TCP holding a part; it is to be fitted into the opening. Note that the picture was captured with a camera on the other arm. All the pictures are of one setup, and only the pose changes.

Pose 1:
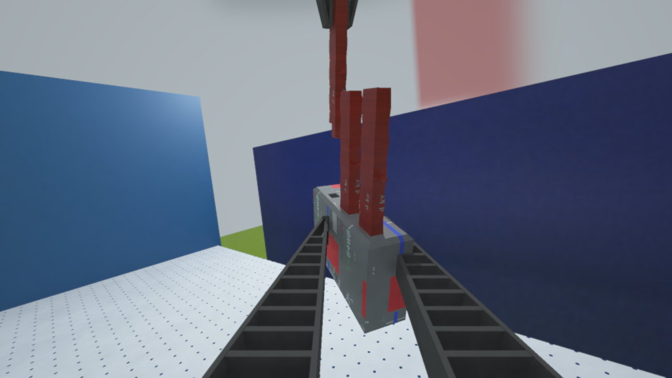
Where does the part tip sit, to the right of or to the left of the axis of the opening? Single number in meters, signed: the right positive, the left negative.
+0.0021
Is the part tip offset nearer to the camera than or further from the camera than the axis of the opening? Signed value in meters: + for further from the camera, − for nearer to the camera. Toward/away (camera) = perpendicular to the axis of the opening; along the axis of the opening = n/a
+0.0020
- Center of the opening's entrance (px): (334, 195)
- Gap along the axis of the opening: 0.0376 m

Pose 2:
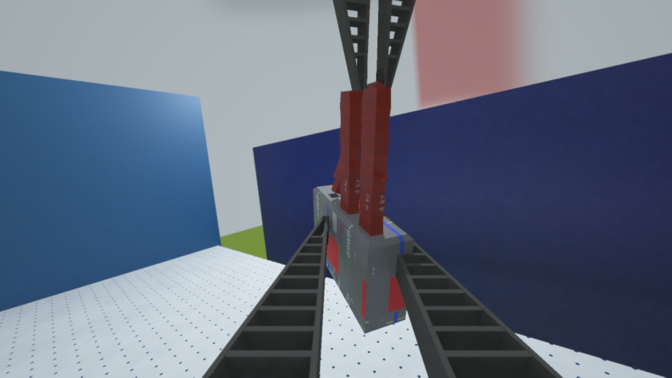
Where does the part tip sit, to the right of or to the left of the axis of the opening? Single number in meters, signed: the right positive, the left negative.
+0.0013
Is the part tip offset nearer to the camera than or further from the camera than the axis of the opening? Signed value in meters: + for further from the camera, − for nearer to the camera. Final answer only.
-0.0037
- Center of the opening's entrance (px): (334, 195)
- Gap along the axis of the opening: 0.0033 m

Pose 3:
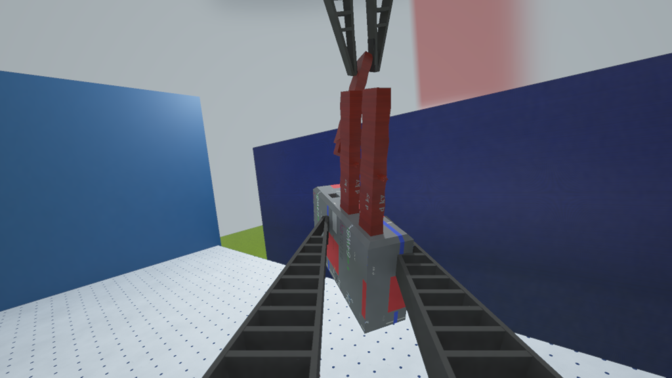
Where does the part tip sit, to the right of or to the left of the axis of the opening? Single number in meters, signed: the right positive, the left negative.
+0.0030
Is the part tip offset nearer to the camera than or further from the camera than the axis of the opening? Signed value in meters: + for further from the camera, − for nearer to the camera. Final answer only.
+0.0026
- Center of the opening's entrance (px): (334, 195)
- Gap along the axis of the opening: 0.0269 m

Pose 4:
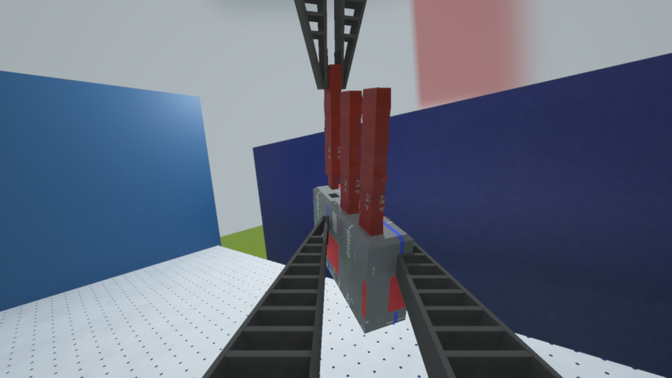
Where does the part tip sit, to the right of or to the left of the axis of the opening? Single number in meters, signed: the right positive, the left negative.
-0.0004
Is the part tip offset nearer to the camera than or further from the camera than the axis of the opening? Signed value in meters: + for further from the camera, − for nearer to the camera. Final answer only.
-0.0016
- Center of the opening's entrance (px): (334, 195)
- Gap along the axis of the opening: 0.0057 m

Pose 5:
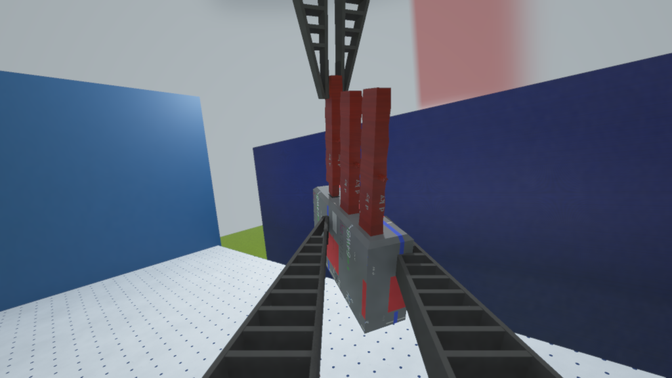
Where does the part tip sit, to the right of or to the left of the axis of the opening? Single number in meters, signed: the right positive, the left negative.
0.0000
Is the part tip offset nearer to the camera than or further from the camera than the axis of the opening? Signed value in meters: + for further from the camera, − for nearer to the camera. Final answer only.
0.0000
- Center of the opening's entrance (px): (334, 195)
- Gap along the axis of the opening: 0.0005 m
